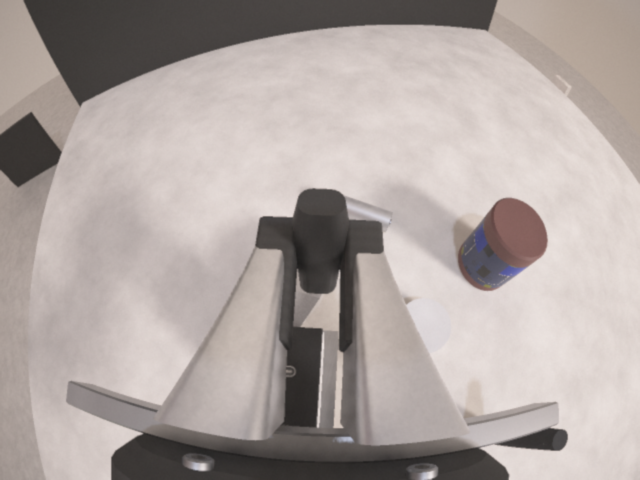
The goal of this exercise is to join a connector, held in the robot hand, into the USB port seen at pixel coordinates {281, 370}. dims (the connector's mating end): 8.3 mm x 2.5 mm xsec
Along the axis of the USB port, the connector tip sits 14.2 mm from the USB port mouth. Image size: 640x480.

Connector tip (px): (317, 290)
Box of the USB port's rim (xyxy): [268, 365, 294, 375]
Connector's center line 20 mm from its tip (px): (318, 264)
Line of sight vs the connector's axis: 19°
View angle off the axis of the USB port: 8°
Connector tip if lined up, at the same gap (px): (275, 368)
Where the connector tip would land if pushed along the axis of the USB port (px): (318, 302)
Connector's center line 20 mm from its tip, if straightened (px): (316, 265)
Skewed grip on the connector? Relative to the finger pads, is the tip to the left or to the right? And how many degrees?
0°
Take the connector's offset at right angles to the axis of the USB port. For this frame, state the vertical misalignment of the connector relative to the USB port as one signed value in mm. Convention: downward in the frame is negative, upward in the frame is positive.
+24.5 mm
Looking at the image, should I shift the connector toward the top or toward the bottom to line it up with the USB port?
Shift it toward the bottom of the image.
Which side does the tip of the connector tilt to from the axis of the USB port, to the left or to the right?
Left
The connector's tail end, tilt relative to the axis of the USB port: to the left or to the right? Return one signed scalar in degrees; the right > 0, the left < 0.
2
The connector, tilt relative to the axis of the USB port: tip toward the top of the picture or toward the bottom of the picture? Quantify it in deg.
Down, 1°
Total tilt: 2°
